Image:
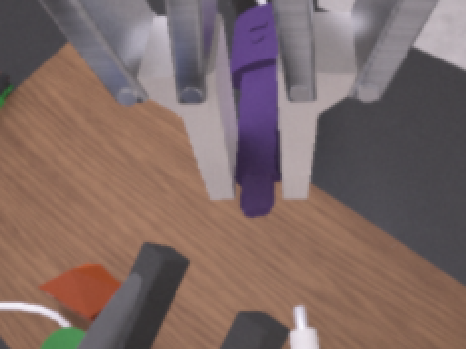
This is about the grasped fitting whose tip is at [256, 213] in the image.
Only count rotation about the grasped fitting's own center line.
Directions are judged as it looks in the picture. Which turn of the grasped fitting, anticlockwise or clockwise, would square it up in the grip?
Clockwise
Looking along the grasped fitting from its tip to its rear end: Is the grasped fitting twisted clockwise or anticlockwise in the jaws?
Anticlockwise
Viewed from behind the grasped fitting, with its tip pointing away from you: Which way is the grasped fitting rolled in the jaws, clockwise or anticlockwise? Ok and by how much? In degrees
Clockwise, 20°
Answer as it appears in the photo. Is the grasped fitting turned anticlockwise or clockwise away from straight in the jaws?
Anticlockwise
